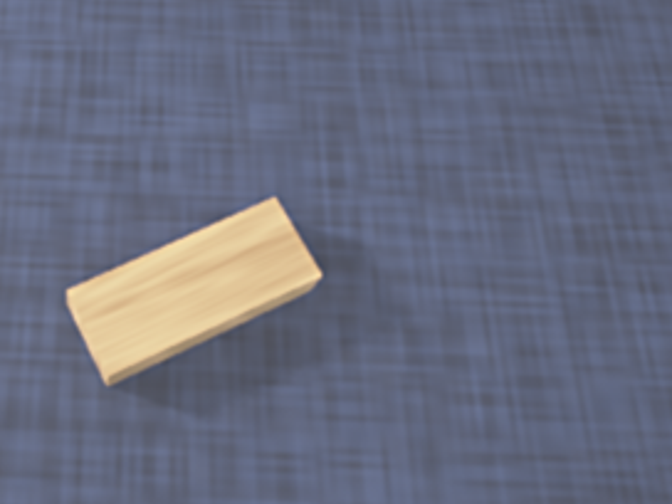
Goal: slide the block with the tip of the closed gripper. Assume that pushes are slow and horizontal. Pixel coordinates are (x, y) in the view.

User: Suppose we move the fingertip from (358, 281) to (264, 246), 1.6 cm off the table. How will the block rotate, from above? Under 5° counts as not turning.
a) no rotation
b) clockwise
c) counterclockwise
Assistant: c
